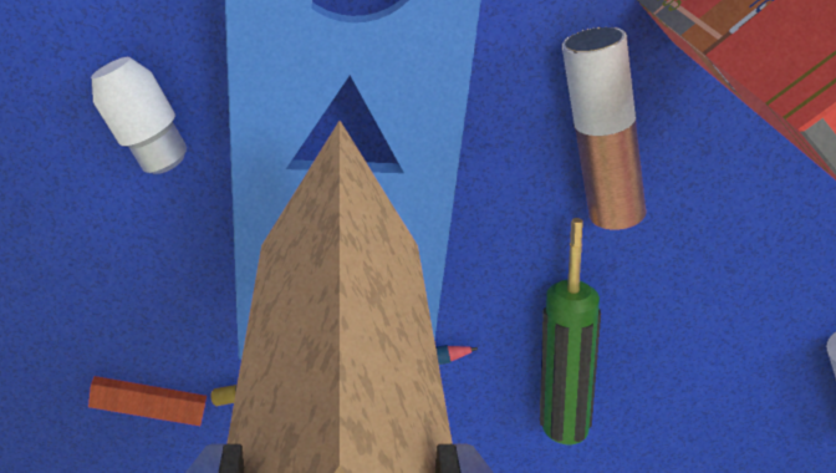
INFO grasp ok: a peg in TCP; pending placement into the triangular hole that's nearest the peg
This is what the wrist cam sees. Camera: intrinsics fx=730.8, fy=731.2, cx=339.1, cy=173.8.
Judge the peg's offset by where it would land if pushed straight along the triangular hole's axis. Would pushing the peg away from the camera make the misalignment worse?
No
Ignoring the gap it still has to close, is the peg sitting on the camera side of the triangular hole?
Yes
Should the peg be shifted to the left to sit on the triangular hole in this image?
No
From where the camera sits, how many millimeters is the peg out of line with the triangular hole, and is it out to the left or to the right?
1.9 mm, to the left
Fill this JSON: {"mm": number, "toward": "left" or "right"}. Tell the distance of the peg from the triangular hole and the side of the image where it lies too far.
{"mm": 1.9, "toward": "left"}
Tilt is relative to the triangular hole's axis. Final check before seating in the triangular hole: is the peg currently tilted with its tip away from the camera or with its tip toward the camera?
It is tilted with its tip 2° away from the camera.
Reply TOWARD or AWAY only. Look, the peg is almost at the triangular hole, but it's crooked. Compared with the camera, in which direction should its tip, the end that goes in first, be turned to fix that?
TOWARD
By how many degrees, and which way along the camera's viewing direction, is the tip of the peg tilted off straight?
2° away from the camera
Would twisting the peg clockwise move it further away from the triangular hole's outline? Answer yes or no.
No
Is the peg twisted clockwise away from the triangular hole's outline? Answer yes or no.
No
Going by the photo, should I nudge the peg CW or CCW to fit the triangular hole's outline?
Nudge it 2° CW.
